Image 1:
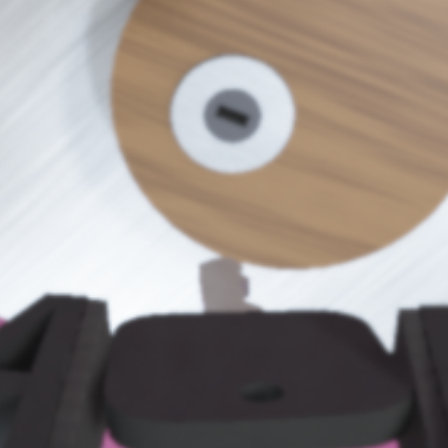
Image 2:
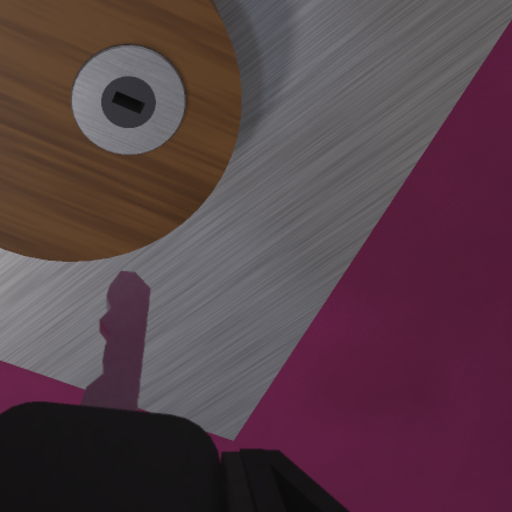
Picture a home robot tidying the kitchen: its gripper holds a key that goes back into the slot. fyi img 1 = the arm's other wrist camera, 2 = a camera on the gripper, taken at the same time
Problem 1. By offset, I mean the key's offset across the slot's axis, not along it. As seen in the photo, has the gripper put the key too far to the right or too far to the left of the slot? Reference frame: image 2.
It has put it too far to the right.

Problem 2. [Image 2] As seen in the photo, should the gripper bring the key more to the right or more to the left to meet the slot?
It should bring it more to the left.

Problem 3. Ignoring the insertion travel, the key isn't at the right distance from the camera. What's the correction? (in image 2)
Bring it closer to the camera.

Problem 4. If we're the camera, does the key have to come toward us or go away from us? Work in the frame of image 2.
toward us

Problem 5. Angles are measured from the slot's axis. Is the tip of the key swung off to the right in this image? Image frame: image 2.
Yes.

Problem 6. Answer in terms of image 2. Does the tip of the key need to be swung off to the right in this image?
No.

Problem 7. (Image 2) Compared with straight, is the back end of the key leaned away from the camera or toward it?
Away from the camera

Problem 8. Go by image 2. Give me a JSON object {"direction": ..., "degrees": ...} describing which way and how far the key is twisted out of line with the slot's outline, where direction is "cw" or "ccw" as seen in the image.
{"direction": "ccw", "degrees": 21}

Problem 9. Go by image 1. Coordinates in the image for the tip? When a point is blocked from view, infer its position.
[222, 266]

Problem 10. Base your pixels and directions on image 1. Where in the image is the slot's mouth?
[232, 116]

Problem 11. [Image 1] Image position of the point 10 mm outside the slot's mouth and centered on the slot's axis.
[232, 130]

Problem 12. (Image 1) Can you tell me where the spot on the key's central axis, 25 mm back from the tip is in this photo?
[239, 329]

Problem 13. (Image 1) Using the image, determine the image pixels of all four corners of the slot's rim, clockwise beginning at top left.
[219, 104], [250, 116], [245, 127], [214, 115]

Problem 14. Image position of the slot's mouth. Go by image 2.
[128, 102]

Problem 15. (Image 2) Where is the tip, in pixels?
[127, 277]

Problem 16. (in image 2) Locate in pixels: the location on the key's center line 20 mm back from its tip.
[110, 391]

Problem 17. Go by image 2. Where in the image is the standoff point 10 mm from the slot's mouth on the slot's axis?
[127, 116]

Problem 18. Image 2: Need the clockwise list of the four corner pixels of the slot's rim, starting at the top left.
[116, 90], [145, 103], [140, 114], [111, 101]

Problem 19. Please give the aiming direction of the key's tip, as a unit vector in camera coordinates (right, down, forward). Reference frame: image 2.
[0.08, -0.59, 0.80]

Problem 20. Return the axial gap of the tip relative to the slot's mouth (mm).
73.3

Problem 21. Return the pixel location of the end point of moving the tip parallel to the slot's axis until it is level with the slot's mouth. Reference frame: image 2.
[135, 111]

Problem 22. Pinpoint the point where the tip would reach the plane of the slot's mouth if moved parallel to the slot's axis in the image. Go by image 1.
[224, 106]

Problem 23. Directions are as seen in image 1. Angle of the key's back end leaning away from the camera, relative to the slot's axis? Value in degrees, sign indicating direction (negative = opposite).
-12

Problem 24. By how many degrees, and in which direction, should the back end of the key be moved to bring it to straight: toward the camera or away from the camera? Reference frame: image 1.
12°, away from the camera
